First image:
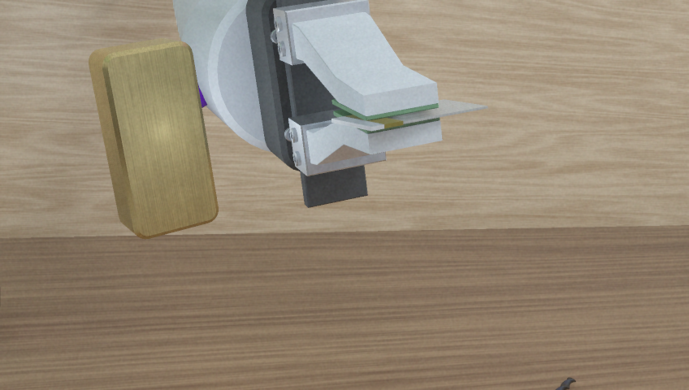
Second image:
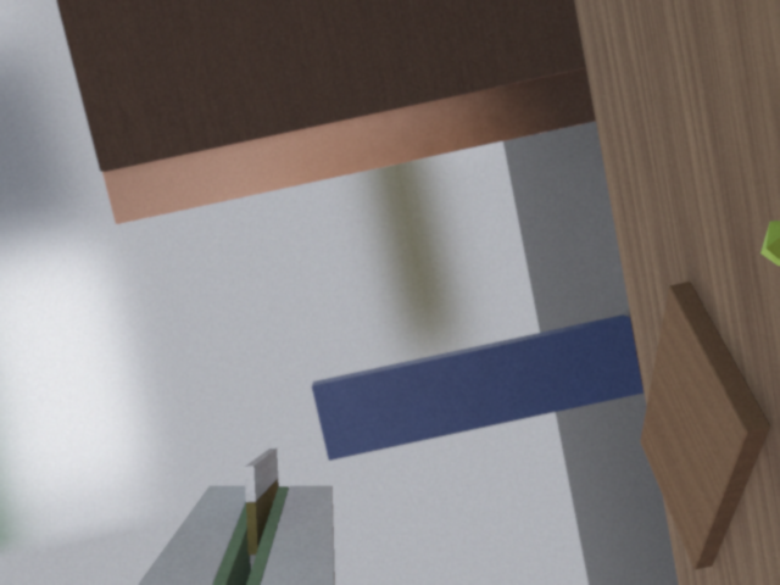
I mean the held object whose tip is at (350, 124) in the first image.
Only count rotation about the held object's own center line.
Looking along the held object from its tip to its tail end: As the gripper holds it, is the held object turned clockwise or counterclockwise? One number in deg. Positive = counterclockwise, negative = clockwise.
0
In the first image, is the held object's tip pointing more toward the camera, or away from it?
toward
